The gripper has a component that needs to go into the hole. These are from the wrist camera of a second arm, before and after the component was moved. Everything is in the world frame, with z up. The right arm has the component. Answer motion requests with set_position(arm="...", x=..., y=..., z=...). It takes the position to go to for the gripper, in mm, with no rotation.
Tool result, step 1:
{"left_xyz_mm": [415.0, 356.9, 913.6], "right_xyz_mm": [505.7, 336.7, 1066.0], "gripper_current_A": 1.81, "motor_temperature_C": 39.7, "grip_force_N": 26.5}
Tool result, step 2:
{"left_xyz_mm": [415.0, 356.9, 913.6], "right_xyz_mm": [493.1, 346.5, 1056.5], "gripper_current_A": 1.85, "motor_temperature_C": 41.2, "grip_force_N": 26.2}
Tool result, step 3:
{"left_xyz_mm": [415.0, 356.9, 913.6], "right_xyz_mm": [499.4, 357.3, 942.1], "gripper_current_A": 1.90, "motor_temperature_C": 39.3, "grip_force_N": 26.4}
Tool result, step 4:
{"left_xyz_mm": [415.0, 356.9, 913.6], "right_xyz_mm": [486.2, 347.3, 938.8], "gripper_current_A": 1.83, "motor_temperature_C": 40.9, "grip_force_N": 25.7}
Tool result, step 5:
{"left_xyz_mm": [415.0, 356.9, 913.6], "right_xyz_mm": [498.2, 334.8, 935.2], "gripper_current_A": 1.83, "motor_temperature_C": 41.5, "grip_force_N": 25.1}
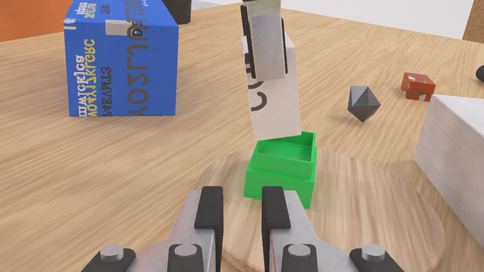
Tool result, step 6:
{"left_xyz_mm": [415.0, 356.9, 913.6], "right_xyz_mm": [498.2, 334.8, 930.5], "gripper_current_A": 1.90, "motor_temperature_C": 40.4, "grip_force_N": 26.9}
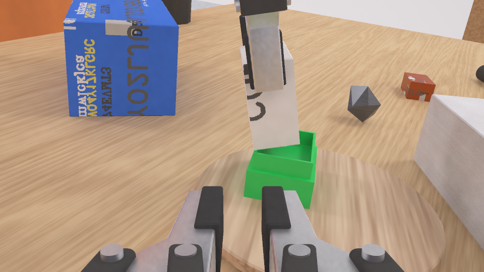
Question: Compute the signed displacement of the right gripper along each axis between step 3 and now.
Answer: [-1.2, -22.5, -11.6]
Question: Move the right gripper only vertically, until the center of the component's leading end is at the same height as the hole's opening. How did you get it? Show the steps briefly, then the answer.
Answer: Now at [498.2, 334.8, 930.5]
Move by [0.0, 0.0, -2.9]
x: 498.2 + 0.0 = 498.2
y: 334.8 + 0.0 = 334.8
z: 930.5 - 2.9 = 927.6
So: set_position(arm="right", x=498.2, y=334.8, z=927.6)
